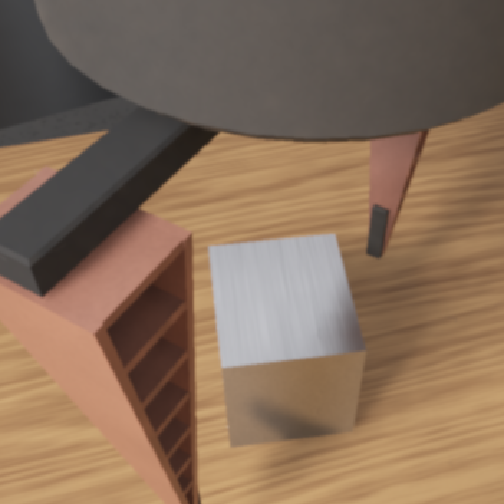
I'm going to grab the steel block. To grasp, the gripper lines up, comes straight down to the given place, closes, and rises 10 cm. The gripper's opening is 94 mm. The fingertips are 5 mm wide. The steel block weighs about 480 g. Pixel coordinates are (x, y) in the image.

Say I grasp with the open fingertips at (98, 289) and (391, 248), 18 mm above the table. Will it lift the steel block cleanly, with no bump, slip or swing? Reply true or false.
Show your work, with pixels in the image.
Way in: clear.
Between the pads: nothing. They close 8 mm to the side of it.
Answer: false
